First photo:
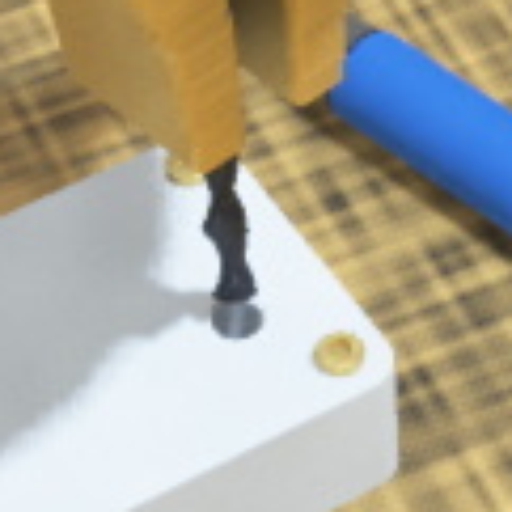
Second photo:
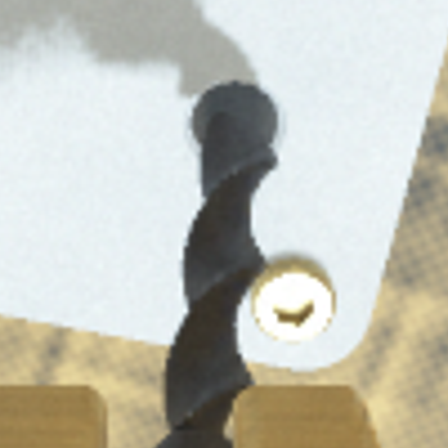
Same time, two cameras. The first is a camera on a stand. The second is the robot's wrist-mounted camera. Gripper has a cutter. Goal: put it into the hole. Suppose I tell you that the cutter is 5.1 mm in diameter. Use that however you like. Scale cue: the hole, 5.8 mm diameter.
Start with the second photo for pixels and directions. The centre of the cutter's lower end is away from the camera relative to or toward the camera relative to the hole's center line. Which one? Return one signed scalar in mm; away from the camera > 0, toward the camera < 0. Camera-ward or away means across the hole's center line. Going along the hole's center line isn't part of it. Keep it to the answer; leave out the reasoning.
0
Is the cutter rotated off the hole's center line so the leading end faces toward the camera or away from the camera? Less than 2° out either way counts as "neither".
Toward
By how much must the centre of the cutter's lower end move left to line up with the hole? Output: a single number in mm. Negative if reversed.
0
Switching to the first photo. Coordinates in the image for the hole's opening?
x=236, y=316
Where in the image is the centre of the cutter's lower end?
x=234, y=294
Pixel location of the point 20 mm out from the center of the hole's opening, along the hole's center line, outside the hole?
x=224, y=195
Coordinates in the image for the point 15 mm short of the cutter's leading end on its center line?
x=223, y=215
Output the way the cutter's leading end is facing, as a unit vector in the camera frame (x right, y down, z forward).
[0.01, 0.60, 0.80]
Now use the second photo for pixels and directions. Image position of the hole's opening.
x=234, y=125
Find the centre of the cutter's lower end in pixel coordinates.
x=242, y=138
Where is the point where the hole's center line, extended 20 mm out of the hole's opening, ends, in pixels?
x=241, y=264
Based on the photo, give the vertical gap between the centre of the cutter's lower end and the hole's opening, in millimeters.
3
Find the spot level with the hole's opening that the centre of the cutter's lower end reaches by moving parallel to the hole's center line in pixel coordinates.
x=241, y=118
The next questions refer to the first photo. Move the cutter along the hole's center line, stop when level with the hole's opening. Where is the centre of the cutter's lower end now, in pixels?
x=236, y=312
